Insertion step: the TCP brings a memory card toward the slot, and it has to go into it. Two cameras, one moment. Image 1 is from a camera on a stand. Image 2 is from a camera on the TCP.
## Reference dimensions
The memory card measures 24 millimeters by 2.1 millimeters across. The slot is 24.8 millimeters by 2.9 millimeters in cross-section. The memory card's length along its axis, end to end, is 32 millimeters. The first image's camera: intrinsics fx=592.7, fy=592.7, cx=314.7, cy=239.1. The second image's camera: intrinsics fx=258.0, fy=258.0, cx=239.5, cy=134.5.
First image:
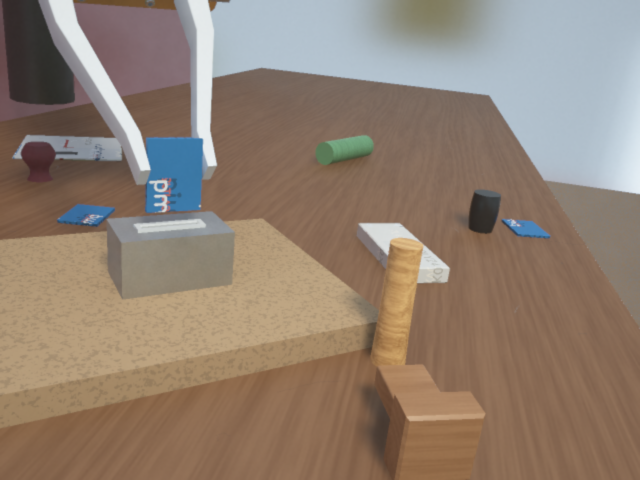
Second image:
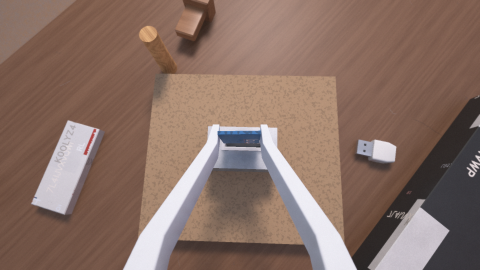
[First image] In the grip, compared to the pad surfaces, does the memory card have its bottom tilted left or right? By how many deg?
3° left
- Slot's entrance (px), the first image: (170, 224)
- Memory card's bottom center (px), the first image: (173, 210)
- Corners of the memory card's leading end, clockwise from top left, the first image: (145, 211), (198, 208), (200, 210), (146, 213)
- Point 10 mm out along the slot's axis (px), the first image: (170, 202)
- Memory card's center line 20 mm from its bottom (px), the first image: (174, 165)
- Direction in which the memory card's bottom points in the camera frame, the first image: [-0.10, 0.94, 0.31]
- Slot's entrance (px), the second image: (243, 144)
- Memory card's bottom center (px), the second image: (241, 141)
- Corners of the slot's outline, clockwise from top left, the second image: (225, 142), (260, 143), (260, 147), (225, 146)
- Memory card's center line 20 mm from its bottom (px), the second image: (240, 136)
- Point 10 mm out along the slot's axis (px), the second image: (242, 142)
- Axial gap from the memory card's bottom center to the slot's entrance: 6.4 mm
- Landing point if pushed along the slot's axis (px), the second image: (241, 143)
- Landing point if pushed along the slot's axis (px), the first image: (173, 224)
